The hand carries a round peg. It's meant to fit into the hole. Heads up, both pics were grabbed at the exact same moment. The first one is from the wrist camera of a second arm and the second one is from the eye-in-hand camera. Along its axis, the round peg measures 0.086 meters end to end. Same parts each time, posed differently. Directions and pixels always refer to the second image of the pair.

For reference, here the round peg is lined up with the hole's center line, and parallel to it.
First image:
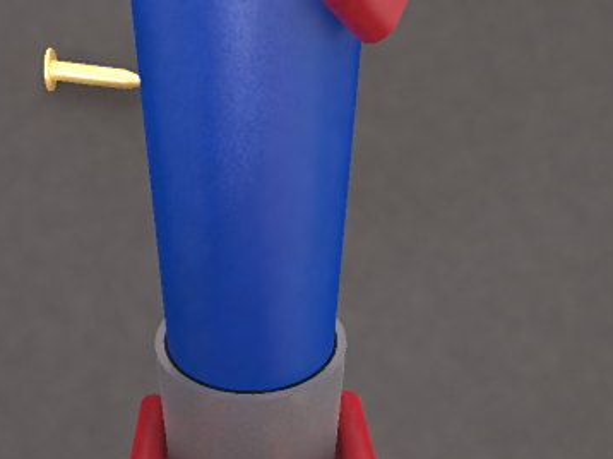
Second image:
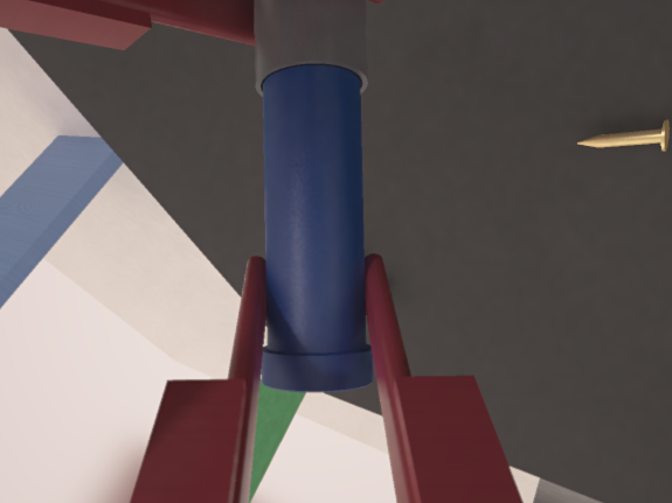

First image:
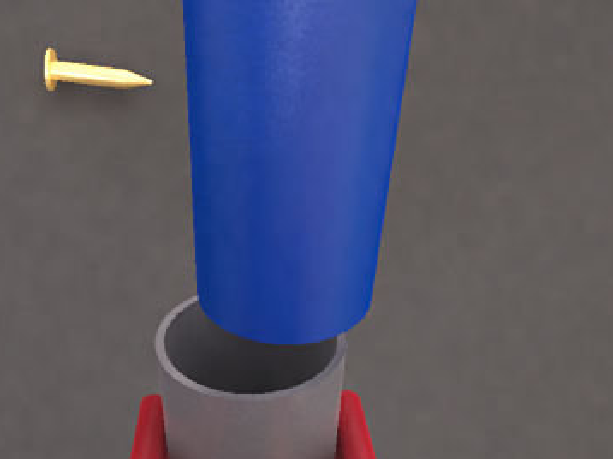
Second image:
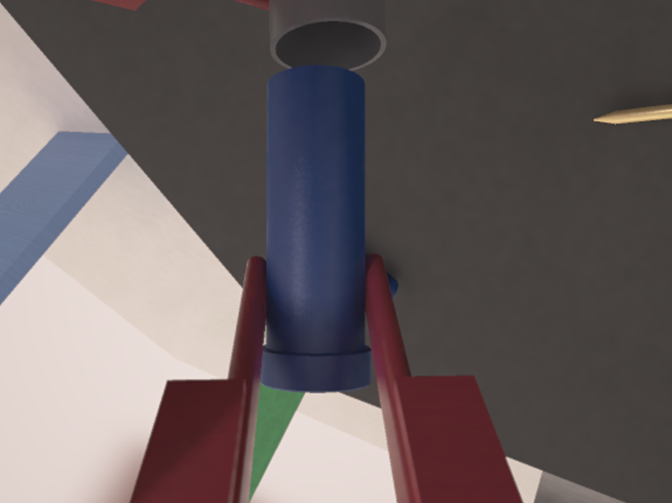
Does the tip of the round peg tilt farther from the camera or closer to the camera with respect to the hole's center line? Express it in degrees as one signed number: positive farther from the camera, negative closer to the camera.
0.0
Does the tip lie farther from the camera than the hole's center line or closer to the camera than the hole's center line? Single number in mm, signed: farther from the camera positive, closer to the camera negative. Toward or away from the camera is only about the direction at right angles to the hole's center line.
+4.2
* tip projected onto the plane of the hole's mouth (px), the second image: [315, 57]
